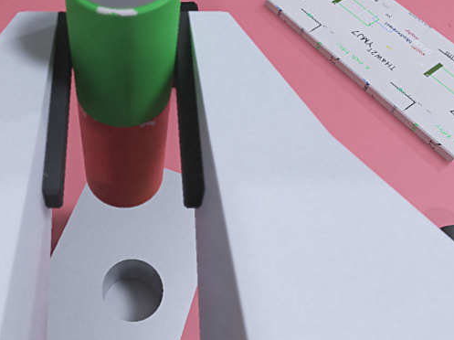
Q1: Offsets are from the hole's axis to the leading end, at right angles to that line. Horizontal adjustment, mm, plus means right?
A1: 2.3 mm

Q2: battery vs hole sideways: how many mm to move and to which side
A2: 2.3 mm, right

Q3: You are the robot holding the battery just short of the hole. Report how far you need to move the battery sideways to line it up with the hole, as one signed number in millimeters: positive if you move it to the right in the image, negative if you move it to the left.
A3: +2.3 mm

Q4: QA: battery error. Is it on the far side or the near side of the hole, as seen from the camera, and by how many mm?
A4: Far side, 1.1 mm

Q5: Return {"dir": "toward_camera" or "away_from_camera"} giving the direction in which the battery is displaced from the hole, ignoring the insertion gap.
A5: {"dir": "away_from_camera"}

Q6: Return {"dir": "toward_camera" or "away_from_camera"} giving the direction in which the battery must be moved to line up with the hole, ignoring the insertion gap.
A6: {"dir": "toward_camera"}
